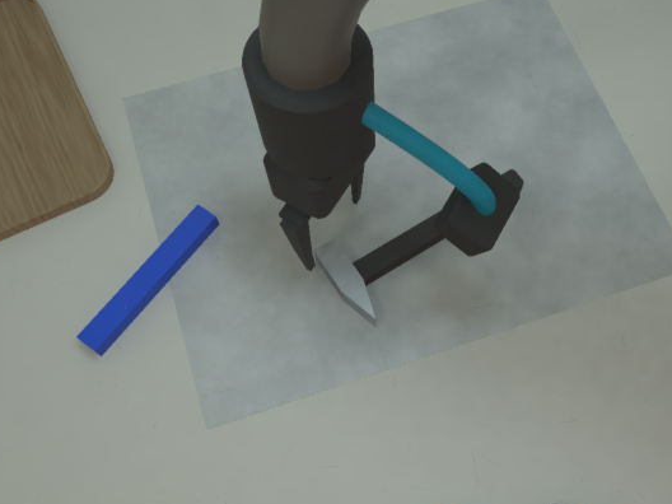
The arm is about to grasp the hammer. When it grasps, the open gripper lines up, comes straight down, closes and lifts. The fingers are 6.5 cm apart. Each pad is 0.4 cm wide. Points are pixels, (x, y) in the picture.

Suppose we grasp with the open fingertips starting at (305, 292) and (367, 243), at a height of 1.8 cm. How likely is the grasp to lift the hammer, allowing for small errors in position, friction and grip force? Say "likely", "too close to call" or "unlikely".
too close to call
